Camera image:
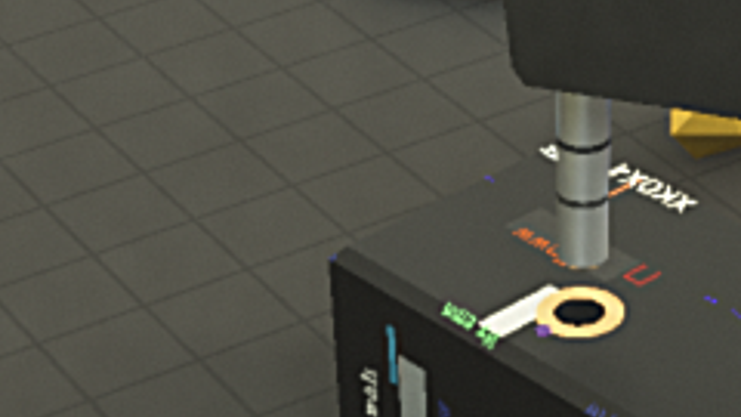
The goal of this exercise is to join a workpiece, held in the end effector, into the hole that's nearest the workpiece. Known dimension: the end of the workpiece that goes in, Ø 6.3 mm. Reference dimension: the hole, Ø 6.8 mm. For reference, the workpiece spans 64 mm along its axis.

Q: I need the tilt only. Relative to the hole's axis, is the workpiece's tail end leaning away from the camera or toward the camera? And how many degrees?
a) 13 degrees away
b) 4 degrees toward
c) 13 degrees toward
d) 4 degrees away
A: d
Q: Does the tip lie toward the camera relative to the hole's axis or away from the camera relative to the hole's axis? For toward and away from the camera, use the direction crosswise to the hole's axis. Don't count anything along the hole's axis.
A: toward
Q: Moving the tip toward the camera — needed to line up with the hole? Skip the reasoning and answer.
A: no
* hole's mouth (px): (579, 312)
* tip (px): (582, 261)
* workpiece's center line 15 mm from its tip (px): (583, 153)
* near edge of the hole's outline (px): (579, 327)
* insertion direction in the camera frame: [0.03, 0.88, 0.48]
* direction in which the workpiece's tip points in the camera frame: [0.00, 0.91, 0.41]
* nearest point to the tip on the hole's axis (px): (577, 254)
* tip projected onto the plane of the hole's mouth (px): (584, 319)
